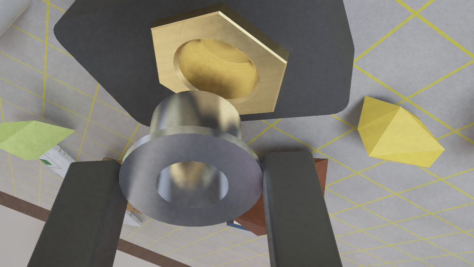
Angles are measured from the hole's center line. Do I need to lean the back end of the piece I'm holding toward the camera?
No.

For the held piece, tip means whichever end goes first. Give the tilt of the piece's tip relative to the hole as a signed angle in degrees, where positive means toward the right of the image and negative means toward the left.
-11.4°

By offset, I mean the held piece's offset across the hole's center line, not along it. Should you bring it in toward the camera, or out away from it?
In toward the camera

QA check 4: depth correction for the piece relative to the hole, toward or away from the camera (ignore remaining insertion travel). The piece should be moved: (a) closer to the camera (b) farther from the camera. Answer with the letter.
a
